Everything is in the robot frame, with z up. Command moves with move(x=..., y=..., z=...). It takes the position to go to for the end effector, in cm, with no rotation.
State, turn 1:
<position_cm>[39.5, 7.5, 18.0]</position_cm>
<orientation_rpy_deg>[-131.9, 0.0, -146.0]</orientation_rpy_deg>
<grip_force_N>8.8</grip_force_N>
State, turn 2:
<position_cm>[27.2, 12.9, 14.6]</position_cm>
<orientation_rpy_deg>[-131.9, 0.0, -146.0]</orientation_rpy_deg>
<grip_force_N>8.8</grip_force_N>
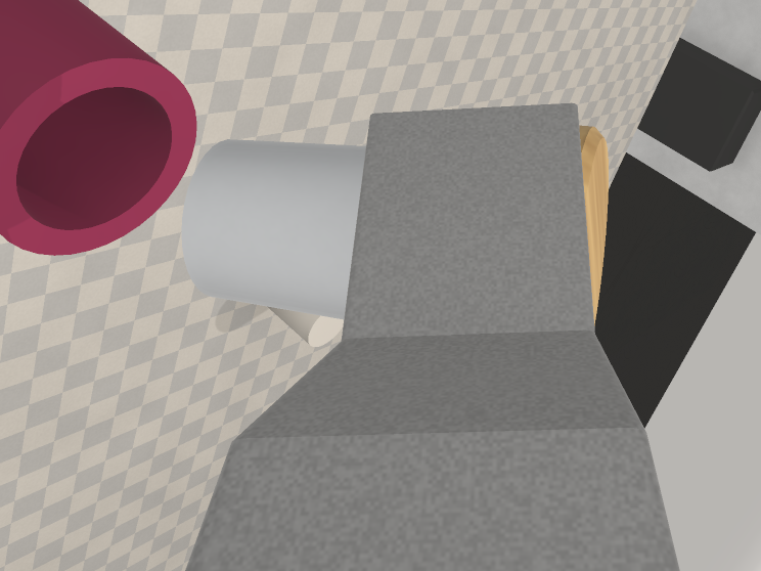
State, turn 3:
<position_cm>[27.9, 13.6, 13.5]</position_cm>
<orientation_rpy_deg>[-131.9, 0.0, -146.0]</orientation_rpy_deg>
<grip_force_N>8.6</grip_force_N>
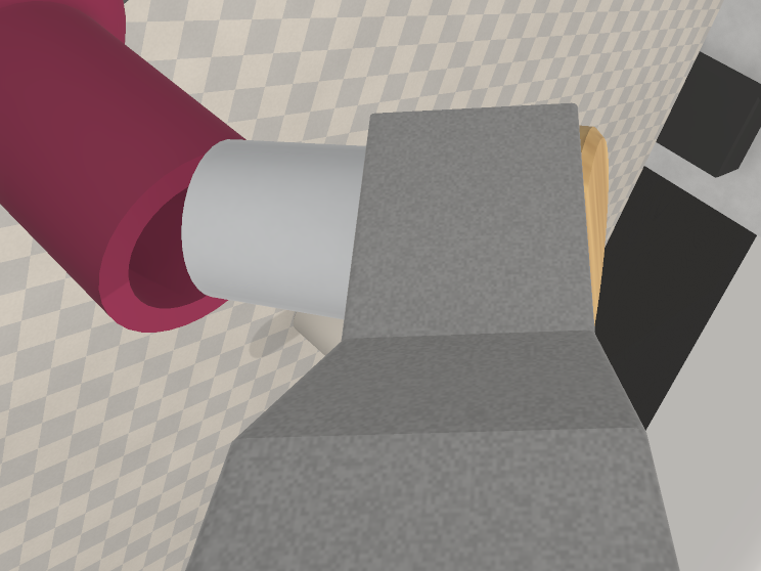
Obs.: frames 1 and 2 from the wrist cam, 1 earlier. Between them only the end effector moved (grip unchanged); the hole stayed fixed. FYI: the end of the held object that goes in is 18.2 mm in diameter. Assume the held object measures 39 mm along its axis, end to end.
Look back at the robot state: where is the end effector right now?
[27.9, 13.6, 13.5]
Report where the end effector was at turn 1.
[39.5, 7.5, 18.0]
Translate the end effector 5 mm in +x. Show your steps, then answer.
Now at [27.9, 13.6, 13.5]
Move by [0.5, 0.0, 0.0]
x: 27.9 + 0.5 = 28.4
y: 13.6 + 0.0 = 13.6
z: 13.5 + 0.0 = 13.5
So: move(x=28.4, y=13.6, z=13.5)
